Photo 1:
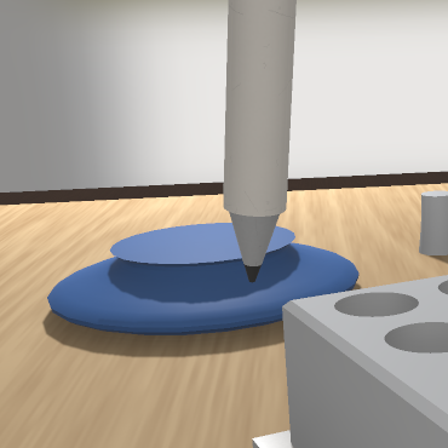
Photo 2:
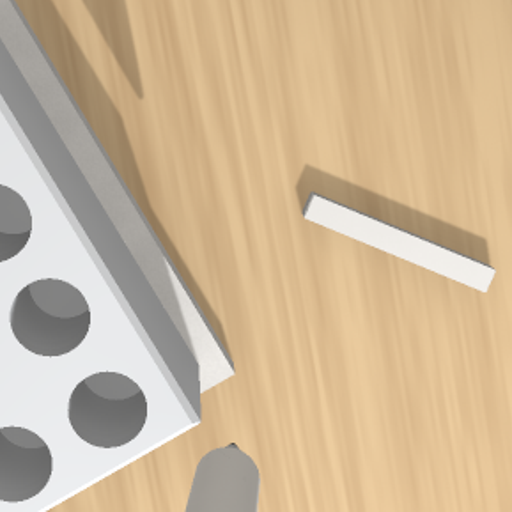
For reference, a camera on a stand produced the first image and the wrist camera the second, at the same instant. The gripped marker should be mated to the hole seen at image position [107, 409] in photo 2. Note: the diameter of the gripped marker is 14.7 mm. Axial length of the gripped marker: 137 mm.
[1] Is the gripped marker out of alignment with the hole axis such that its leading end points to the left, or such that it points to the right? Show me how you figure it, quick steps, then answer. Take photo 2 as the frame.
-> Leading end at (233,445)
20 mm back along its center line: (226,482)
If it were straight, that would be at (238,490)
The difference has a component of 11.5 px to the left
At about 4.5 px/mm, that's 11.5 / 4.5 = 2.6 mm
Its back end leans asin(2.6 / 20) = 7° that way, so its leading end points to the right
So: right

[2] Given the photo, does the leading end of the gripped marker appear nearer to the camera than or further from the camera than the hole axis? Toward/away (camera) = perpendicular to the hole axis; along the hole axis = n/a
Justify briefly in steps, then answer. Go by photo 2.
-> Photo 2: leading end at (233,445), hole at (107,409)
Photo 1: leading end at (252,281), hole at (376,304)
Let g be the gap along the axis, d the offset away from photo 2's camera, and s the offset to the right in photo 2
s ≈ 31.1 mm
In photo 2 it looks 3.2 mm out along the axis: 0.43 g + 0.89 d - 0.14 s = 3.2
In photo 1 it looks 6.7 mm out along the axis: 0.96 g + 0.29 d + 0.04 s = 6.7
Solving: g = 3.7 mm, d = 6.7 mm
So: further

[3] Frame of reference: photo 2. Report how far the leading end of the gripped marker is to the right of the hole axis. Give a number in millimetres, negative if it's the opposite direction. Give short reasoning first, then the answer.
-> Leading end at (233,445), hole at (107,409)
Gap along the axis ≈ 3.6 mm
Pushed straight in, it lands at (232,438)
Its miss has a component of 125.8 px to the right
Scale that way ≈ 4.05 px/mm
Offset = 125.8 / 4.05 = 31.1 mm
So: 31.1

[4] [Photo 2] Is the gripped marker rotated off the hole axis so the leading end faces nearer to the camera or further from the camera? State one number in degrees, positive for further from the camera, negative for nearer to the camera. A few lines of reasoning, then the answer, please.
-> If it were straight, the gripped marker would be seen about 27° from end-on
It's seen about 23° from end-on
Its back end leans 27 - 23 = 4° nearer to the camera, so its leading end points further from the camera
So: 4
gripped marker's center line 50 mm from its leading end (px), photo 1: (259,72)
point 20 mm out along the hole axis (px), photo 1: (373,219)
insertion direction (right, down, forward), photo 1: [0.03, 0.97, 0.24]
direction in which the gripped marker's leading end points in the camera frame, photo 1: [-0.08, 0.94, 0.33]
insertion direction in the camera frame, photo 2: [-0.02, -0.09, 1.00]
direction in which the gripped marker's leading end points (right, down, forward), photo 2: [0.10, -0.01, 0.99]
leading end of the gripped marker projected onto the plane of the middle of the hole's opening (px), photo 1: (253,295)

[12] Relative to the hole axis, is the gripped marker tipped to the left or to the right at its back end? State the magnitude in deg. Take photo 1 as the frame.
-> right, 6°

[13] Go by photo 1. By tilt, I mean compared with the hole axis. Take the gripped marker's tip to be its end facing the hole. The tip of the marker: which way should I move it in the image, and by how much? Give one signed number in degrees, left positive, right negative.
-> -6°

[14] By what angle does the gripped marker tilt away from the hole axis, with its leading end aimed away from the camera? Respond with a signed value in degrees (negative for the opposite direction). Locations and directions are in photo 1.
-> 6

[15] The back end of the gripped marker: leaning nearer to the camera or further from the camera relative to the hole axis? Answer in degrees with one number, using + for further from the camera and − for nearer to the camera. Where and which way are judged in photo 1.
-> -6
